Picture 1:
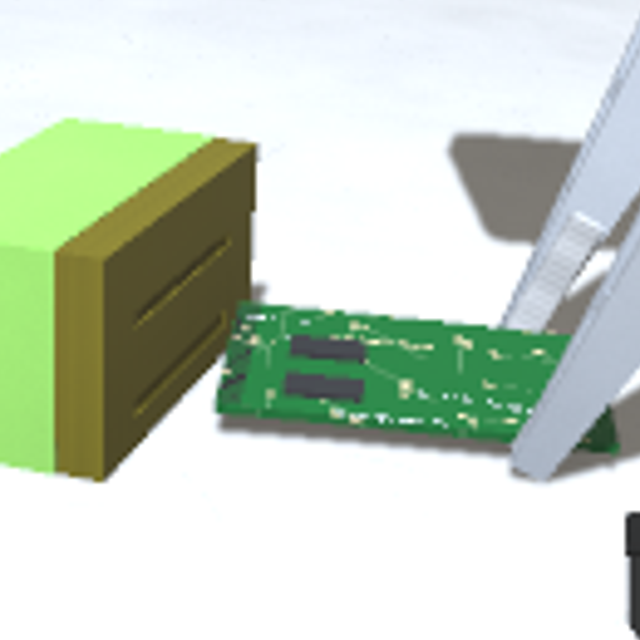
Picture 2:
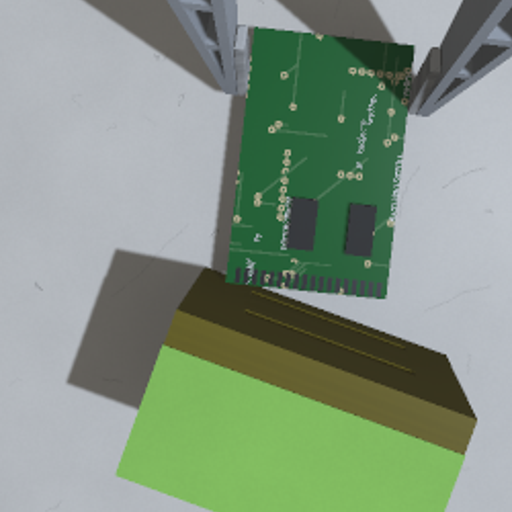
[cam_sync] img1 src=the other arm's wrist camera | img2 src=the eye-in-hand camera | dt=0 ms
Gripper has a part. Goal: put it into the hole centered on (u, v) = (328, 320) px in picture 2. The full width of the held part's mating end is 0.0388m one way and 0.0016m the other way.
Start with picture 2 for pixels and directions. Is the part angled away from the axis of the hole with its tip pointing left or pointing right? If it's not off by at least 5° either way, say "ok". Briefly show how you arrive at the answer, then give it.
Tip at [305, 290]
50 mm back along its center line: [329, 84]
If it were straight, that would be at [377, 95]
The difference has a component of 49.0 px left
At about 4.17 px/mm, that's 49.0 / 4.17 = 11.8 mm
Its rear end leans asin(11.8 / 50) = 14° that way, so its tip points right
Answer: right
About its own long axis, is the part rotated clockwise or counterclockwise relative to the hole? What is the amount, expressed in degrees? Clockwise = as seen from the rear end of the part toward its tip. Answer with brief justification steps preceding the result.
Across its tip, its midline runs from [226, 282] to [385, 298]
Matched to the hole, that would run from [226, 281] to [385, 299]
So it's rolled about 2° counterclockwise
Answer: 2° counterclockwise
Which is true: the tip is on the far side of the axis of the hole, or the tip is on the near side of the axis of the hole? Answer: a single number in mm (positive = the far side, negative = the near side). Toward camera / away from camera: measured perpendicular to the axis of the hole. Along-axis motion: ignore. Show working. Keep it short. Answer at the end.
Picture 2: tip at [305, 290], hole at [328, 320]
Picture 1: tip at [226, 353], hole at [183, 360]
Let g be the gap along the axis, d the offset away from picture 2's camera, and s the offset to the right in picture 2
s ≈ -7.7 mm
In picture 2 it looks 4.5 mm out along the axis: 0.96 g + 0.29 d + 0.01 s = 4.5
In picture 1 it looks -2.3 mm across the axis (down is positive): 0.95 d + 0.33 s = -2.3
Solving: g = 4.7 mm, d = 0.3 mm
Answer: 0.3
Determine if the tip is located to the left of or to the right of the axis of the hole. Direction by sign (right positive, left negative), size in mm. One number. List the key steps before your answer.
Tip at [305, 290], hole at [328, 320]
Gap along the axis ≈ 4.7 mm
Pushed straight in, it lands at [299, 308]
Its miss has a component of 32.1 px left
Scale that way ≈ 4.19 px/mm
Offset = 32.1 / 4.19 = 7.7 mm
Answer: -7.7
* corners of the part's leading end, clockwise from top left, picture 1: [239, 301], [238, 310], [212, 412], [213, 403]
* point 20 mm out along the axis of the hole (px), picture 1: [304, 381]
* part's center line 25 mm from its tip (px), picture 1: [382, 368]
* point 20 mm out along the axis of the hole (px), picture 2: [357, 242]
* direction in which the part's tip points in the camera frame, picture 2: [-0.11, 0.99, 0.01]
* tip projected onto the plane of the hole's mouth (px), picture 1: [199, 348]
